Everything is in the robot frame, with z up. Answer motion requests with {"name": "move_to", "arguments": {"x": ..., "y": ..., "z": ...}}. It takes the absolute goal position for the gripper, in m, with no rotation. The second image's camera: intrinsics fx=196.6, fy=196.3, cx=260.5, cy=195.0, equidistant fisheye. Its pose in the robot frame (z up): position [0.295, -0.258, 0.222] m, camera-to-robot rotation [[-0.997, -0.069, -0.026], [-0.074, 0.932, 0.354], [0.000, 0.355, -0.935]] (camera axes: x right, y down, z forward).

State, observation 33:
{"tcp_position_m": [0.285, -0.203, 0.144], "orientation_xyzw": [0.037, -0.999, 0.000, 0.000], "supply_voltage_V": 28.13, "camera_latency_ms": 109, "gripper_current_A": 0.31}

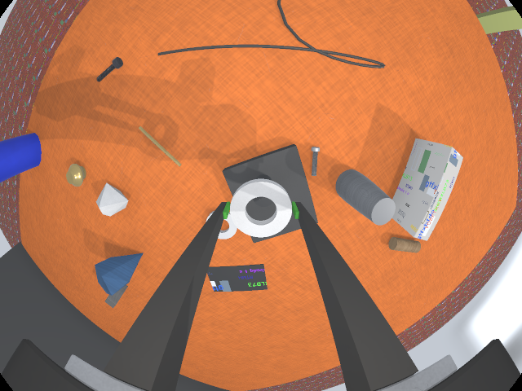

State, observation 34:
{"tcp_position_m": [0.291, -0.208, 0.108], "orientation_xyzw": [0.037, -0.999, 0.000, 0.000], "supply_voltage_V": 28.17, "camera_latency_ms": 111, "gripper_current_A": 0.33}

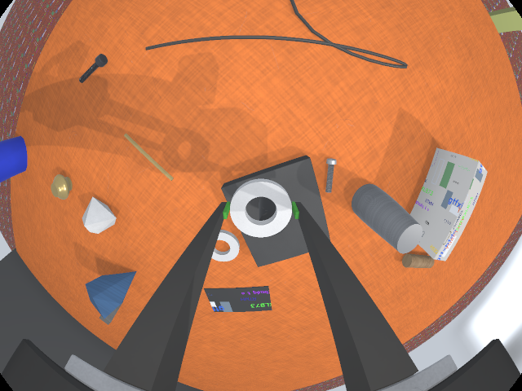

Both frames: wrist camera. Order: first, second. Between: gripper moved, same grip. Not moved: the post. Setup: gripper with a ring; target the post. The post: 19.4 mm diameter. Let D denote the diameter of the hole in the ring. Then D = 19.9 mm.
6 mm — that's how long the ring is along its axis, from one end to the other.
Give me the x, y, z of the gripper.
[0.291, -0.208, 0.108]
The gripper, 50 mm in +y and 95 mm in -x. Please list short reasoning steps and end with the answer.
Now at [0.291, -0.208, 0.108]
Move by [-0.095, 0.050, 0.000]
x: 0.291 - 0.095 = 0.196
y: -0.208 + 0.050 = -0.158
z: 0.108 + 0.000 = 0.108
=> {"name": "move_to", "arguments": {"x": 0.196, "y": -0.158, "z": 0.108}}
